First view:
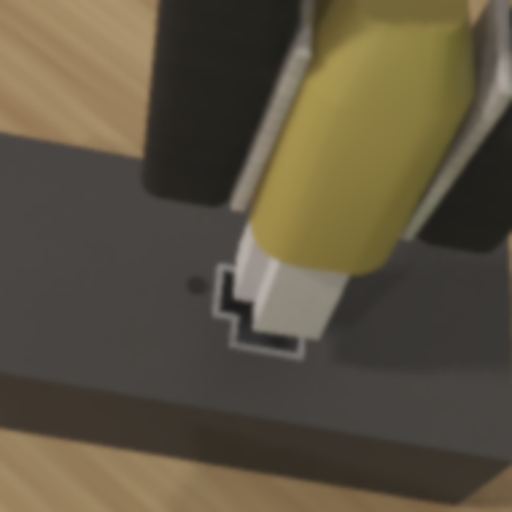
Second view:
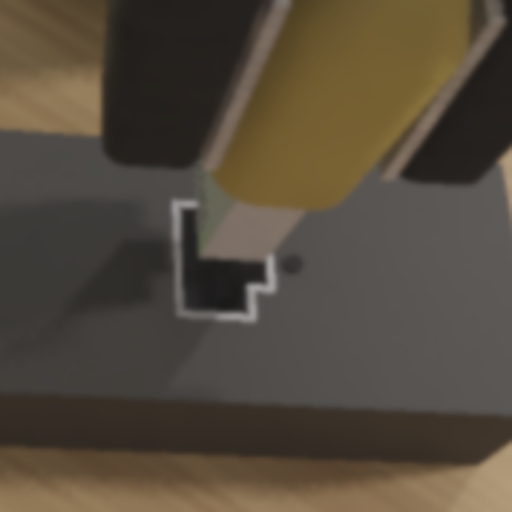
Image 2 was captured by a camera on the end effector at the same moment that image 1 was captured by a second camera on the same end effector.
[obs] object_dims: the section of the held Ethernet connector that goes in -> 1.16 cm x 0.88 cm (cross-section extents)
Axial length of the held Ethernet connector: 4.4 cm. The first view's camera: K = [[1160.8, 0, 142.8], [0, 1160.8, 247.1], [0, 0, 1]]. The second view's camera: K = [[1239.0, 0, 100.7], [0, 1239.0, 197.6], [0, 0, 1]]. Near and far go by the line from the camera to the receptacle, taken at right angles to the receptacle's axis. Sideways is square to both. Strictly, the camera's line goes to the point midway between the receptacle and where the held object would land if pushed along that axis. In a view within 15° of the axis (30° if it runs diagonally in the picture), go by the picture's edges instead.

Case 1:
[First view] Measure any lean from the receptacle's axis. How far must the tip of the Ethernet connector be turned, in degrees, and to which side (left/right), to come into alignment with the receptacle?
4 degrees, left

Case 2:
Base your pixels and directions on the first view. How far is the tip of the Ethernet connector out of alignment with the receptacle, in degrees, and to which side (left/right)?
4 degrees, right

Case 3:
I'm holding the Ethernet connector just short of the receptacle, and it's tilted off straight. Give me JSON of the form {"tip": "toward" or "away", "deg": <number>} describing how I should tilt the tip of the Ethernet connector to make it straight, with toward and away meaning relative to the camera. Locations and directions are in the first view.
{"tip": "away", "deg": 2}

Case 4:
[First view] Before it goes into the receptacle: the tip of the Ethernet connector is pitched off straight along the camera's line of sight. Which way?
Toward the lens

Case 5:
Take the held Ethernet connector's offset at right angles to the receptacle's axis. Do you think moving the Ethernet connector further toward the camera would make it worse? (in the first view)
Yes

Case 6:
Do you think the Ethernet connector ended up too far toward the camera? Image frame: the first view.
Yes
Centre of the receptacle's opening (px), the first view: (270, 299)
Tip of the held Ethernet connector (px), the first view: (287, 286)
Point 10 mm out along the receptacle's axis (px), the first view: (293, 257)
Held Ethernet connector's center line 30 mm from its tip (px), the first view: (362, 102)
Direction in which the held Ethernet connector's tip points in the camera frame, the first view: [-0.10, 0.53, 0.84]
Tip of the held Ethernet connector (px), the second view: (228, 205)
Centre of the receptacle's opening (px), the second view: (213, 259)
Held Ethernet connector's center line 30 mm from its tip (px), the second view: (337, 42)
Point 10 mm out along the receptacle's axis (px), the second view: (236, 214)
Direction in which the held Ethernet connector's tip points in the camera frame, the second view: [-0.19, 0.42, 0.89]
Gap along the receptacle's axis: 7.7 mm
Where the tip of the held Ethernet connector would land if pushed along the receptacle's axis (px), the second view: (211, 240)
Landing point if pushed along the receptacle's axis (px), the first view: (270, 317)

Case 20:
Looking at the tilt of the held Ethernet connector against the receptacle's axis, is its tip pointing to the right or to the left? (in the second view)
Left
